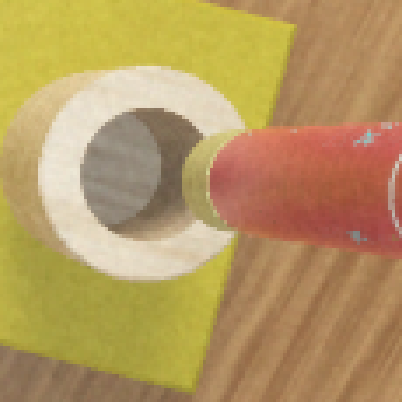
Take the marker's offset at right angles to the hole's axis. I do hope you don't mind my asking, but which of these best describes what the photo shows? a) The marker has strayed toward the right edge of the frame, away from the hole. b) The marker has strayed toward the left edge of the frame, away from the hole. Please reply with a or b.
a
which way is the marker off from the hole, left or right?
right
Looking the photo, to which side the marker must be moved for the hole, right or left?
Left
